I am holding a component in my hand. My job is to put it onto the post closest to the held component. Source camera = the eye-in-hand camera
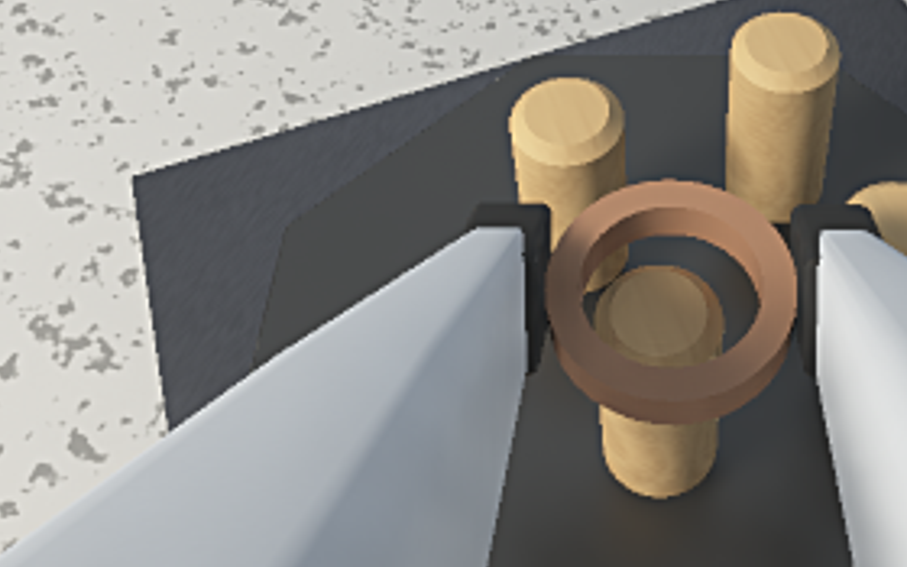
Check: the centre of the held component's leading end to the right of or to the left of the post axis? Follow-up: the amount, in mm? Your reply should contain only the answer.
1.5 mm right
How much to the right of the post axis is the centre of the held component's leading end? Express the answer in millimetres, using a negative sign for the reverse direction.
1.5
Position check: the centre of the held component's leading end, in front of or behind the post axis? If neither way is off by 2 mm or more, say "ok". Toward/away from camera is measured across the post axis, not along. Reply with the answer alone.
ok
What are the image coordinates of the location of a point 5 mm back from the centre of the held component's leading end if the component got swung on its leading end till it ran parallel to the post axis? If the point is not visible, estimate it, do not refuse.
(671, 287)
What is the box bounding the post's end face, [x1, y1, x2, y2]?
[610, 269, 707, 356]
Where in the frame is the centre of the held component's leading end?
(670, 309)
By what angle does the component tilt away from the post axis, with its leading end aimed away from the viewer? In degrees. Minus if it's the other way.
0.1
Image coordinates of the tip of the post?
(658, 311)
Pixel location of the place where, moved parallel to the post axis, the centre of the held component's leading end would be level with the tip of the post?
(670, 316)
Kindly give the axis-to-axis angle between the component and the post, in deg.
0.1
